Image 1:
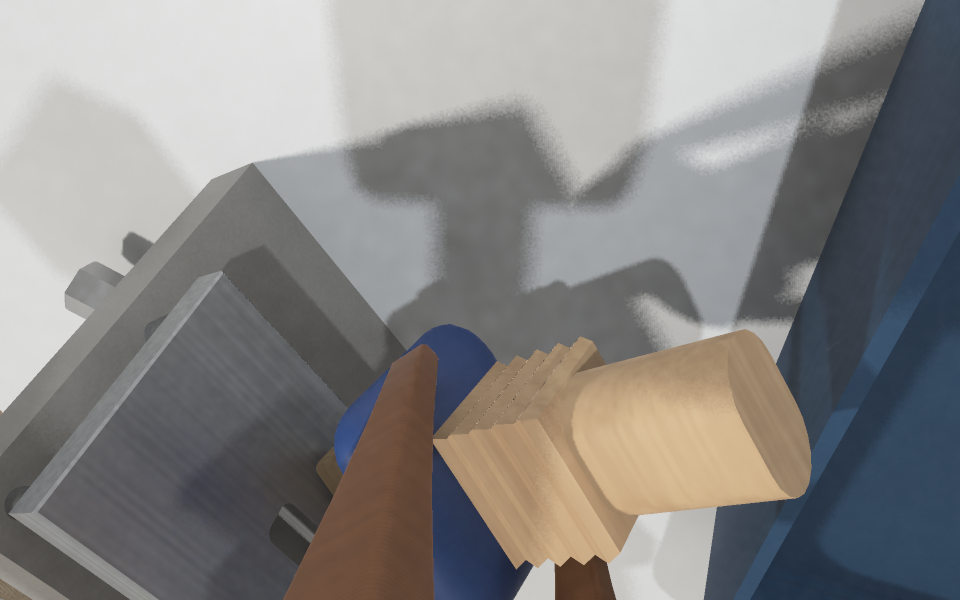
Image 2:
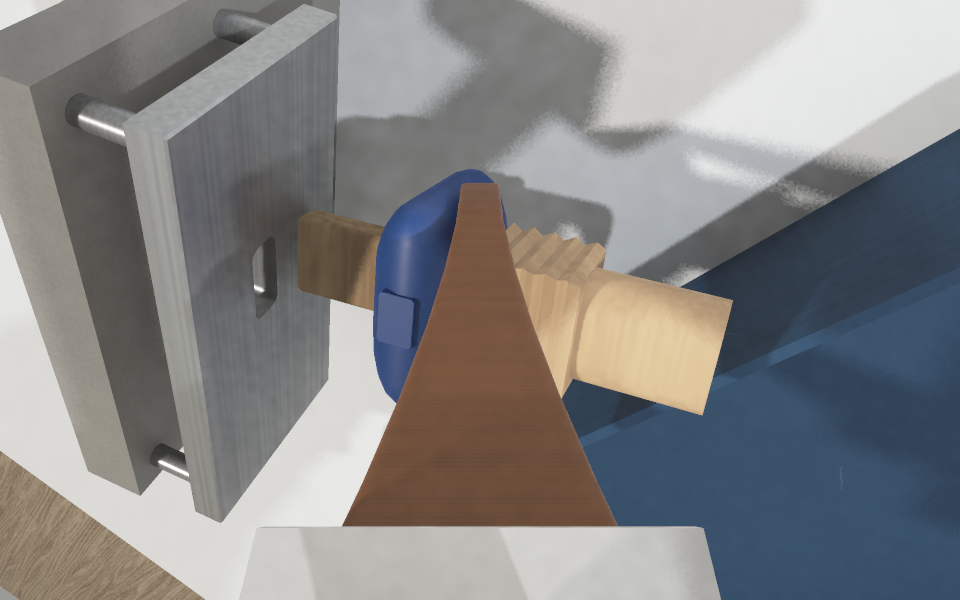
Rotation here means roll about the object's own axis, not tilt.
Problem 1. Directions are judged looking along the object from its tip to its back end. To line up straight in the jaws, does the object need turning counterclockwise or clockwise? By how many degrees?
Clockwise, 16°
